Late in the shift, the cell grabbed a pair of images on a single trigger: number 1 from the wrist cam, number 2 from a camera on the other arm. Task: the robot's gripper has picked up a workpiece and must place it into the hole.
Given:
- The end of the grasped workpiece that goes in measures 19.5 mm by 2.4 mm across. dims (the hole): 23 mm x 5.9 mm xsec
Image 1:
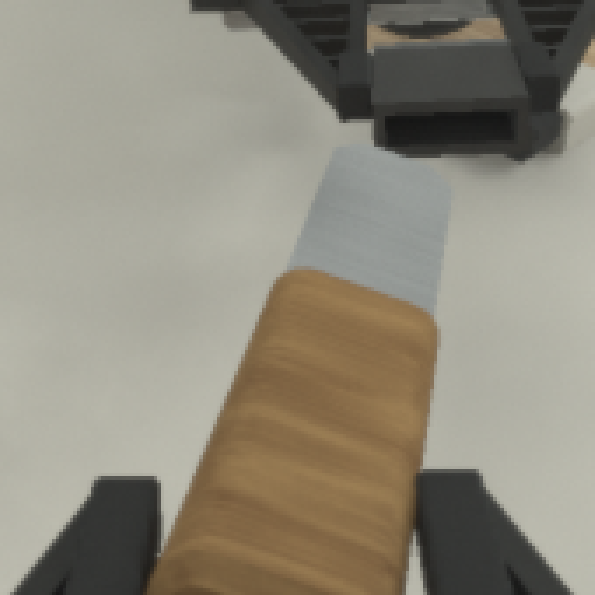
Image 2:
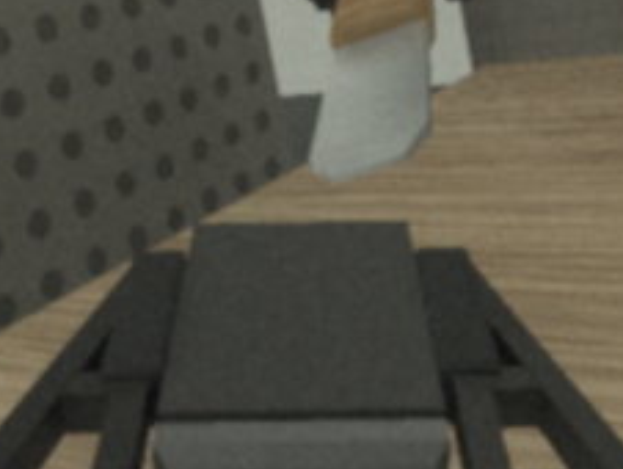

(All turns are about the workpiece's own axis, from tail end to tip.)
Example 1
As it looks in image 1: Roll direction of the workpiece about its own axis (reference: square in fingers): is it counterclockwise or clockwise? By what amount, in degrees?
clockwise, 18.2°
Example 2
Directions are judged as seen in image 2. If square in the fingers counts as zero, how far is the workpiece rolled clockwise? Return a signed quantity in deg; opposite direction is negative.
-18.2
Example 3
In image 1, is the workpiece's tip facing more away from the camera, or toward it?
away
